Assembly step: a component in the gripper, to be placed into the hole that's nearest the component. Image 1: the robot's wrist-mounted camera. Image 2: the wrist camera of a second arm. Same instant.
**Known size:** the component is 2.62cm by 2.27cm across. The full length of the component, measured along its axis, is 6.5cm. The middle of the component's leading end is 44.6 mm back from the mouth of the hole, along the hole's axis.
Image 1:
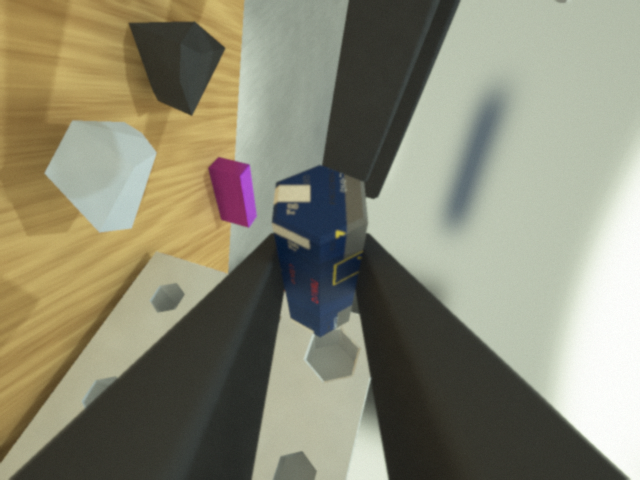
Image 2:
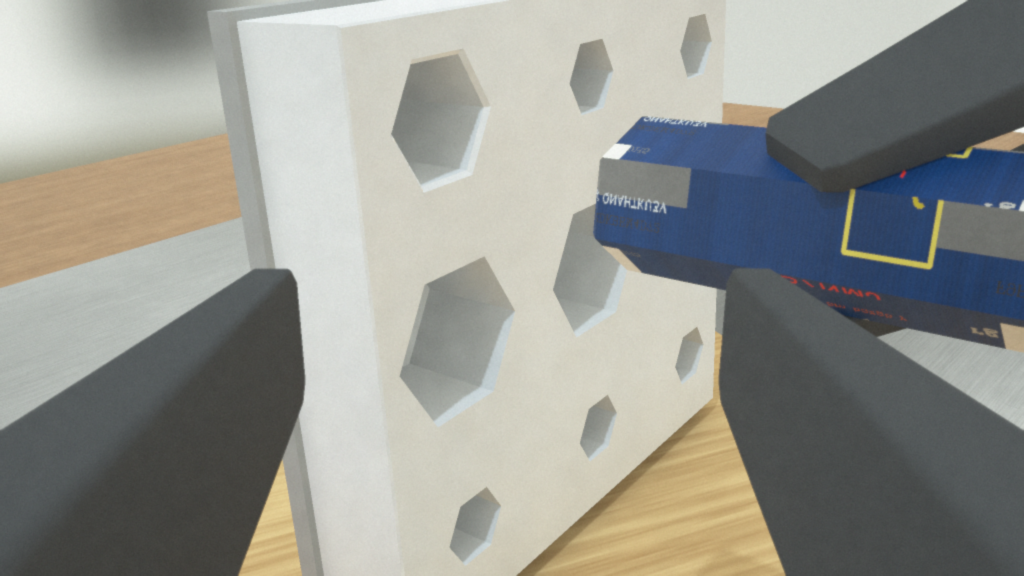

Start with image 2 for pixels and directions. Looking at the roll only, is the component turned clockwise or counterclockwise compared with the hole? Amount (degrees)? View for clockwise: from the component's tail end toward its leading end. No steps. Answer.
Counterclockwise, 19°

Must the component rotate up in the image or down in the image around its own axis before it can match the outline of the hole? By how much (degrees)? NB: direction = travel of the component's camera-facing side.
Up, 19°

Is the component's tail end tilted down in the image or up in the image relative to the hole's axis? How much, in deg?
0°

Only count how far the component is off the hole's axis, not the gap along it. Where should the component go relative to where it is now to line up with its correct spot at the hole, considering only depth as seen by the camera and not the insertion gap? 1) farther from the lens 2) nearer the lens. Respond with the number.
1

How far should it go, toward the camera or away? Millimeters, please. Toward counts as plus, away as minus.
-1.2 mm
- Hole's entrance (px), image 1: [332, 353]
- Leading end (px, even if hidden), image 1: [320, 306]
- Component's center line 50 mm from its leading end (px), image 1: [320, 234]
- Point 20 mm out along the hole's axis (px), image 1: [333, 340]
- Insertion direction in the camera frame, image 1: [0.00, 0.57, 0.82]
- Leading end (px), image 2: [628, 193]
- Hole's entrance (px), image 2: [443, 120]
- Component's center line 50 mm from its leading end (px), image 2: [940, 240]
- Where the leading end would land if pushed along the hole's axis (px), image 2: [434, 163]
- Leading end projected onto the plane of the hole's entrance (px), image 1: [320, 341]
